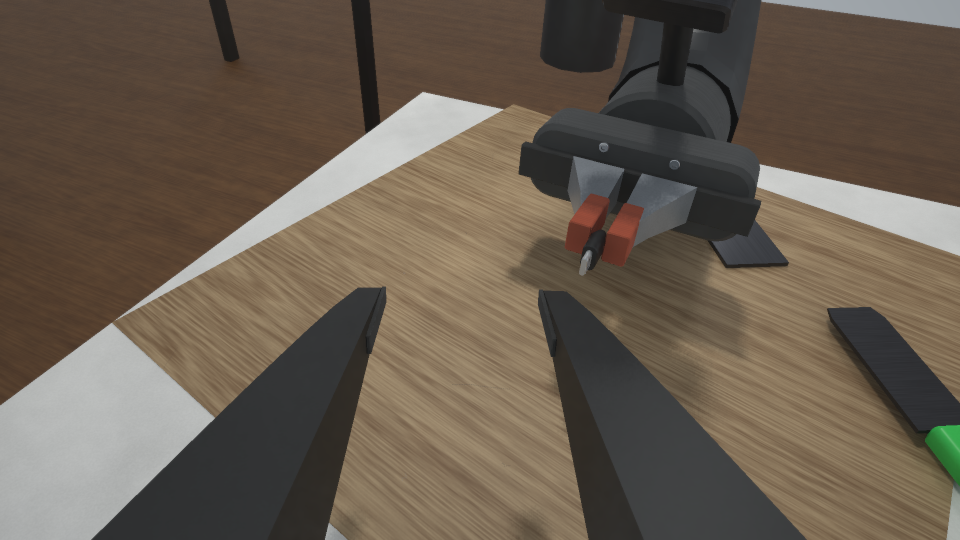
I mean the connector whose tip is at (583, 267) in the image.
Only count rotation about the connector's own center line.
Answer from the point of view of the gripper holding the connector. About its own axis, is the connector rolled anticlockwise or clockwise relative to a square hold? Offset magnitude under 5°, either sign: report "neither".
neither

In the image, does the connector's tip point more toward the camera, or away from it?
toward
